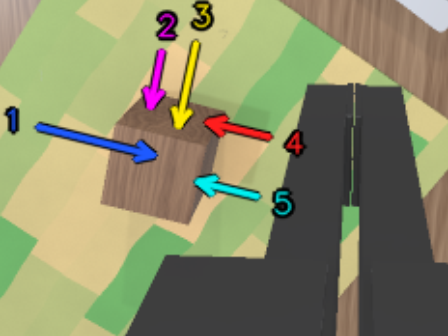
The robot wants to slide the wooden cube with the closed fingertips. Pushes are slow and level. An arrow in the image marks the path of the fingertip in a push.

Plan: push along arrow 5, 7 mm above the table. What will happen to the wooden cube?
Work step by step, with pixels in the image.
The push goes from (257, 196) to (198, 182).
In the image, it goes mostly left.
The center of mass is at (166, 155). Projected to the push's height, it's at (174, 143).
The push's line passes below the center of mass.
Pushing left, below the center of mass, turns it clockwise.
Answer: It slides, and turns clockwise by about 20° (seen from above).
